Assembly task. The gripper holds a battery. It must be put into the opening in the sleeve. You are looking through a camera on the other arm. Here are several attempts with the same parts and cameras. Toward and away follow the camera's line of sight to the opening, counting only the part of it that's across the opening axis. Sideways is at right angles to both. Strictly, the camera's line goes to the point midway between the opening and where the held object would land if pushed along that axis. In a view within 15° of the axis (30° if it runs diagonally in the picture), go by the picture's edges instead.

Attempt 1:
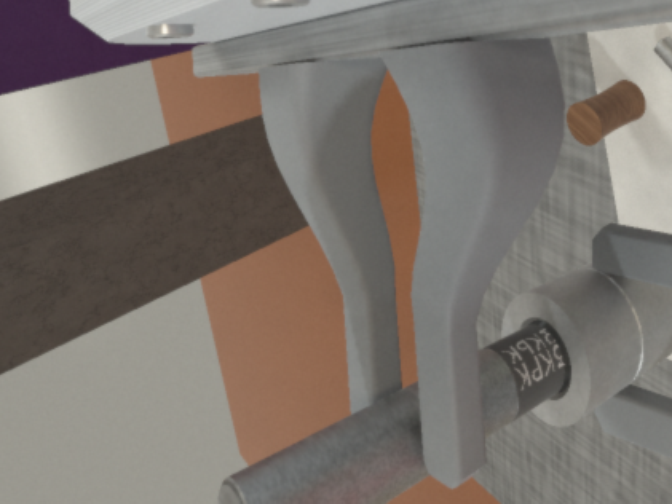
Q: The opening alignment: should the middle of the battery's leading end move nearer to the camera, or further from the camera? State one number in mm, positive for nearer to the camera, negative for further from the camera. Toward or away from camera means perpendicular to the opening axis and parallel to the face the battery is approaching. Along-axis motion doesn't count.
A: 0.0
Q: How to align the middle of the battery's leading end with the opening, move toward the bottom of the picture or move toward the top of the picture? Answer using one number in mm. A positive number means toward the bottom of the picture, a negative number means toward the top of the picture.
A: 0.0
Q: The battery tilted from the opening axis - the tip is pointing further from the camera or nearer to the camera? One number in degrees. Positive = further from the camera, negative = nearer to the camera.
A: 0
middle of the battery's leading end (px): [542, 358]

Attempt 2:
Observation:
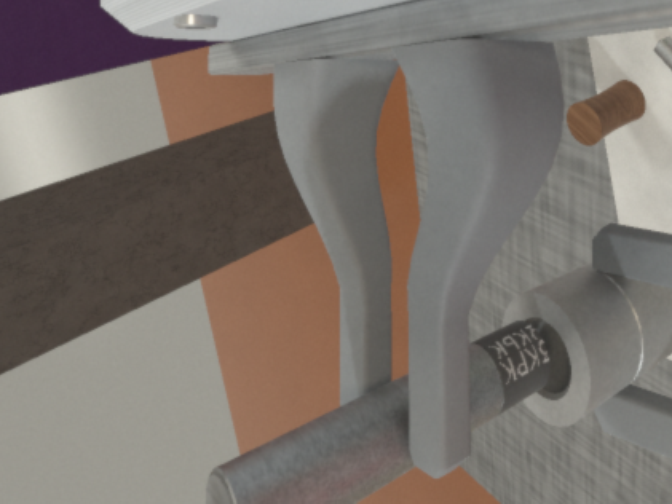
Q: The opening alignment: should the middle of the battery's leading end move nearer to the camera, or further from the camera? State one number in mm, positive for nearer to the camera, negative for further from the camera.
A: +2.4
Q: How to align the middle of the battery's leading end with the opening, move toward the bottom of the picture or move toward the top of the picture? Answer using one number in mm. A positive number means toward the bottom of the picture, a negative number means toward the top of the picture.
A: +1.6
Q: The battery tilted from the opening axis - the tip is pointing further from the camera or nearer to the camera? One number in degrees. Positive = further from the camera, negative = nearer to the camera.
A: 0
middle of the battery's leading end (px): [528, 354]

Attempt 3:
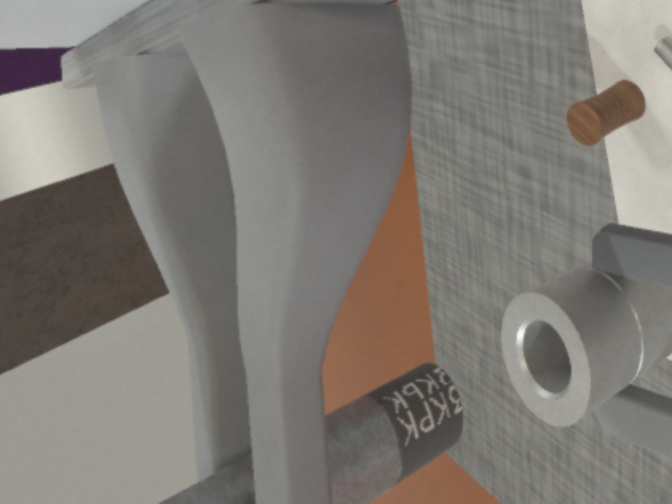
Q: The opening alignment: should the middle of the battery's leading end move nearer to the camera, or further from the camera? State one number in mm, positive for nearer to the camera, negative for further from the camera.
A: -2.3
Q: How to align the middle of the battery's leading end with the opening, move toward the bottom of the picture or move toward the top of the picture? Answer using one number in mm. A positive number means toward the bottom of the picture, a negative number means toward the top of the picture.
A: +1.5
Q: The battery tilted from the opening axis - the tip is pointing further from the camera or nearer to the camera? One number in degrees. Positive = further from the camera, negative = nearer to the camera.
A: +4
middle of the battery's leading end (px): [439, 403]

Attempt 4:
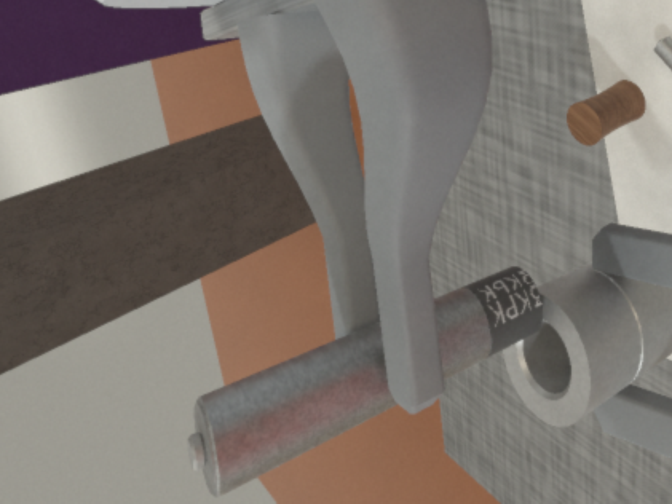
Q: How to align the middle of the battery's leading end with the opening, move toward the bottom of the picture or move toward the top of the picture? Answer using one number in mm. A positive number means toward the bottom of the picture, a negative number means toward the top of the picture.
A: +9.0
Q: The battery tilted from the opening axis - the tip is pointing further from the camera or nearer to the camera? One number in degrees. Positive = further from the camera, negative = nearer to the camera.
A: -7
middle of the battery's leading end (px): [524, 298]

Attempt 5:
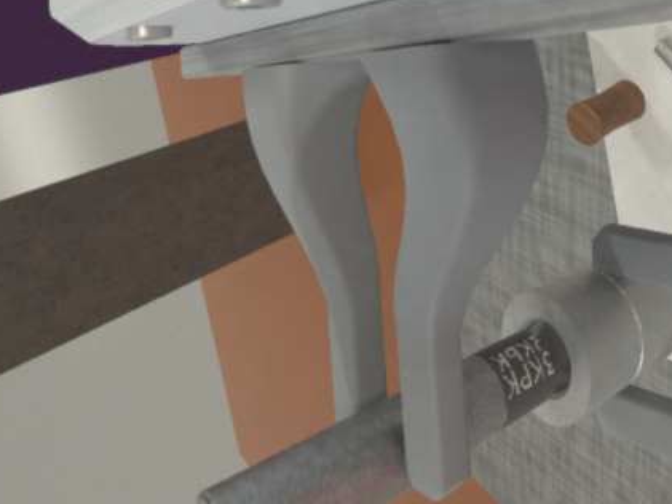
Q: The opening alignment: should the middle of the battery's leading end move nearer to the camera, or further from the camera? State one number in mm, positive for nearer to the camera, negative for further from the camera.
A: -0.2
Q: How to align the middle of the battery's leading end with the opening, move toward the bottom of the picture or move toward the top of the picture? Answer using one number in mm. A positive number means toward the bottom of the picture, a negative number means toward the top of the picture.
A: -0.1
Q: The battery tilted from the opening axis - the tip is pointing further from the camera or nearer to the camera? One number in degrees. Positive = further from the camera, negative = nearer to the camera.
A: 0
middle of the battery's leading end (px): [532, 365]
